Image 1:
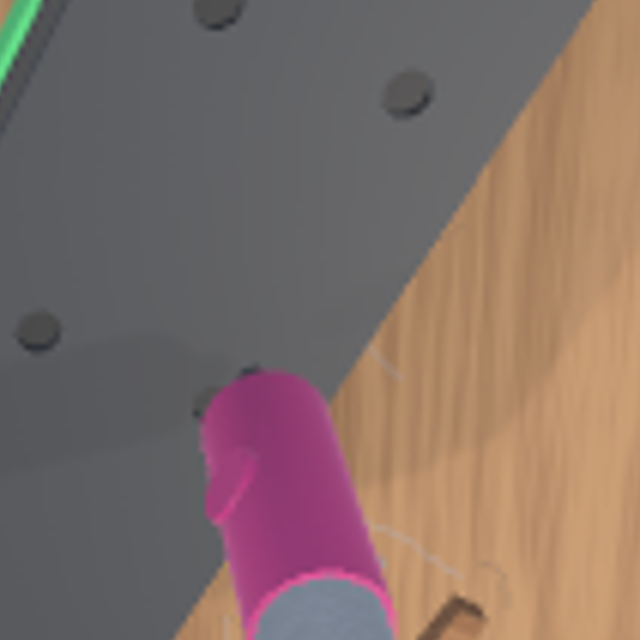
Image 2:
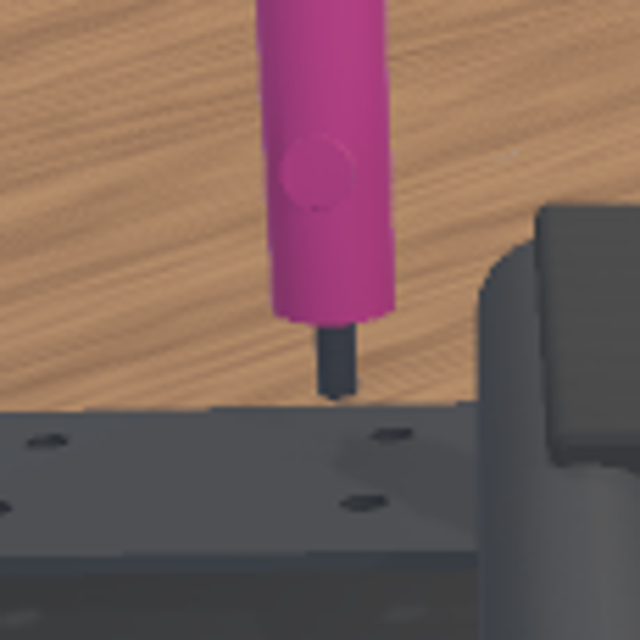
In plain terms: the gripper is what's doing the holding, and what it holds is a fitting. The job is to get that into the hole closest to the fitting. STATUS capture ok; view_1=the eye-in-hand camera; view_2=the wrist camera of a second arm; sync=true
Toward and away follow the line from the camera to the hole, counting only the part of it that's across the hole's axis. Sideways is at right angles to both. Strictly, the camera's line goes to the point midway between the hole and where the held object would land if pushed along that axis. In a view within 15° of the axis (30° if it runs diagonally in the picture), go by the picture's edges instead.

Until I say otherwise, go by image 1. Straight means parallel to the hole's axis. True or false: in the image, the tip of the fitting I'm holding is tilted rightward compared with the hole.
True
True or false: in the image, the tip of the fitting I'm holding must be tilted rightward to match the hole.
False
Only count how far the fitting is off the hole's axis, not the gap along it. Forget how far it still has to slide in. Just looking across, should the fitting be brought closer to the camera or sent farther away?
farther away
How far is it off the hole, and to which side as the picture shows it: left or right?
4.2 mm to the right
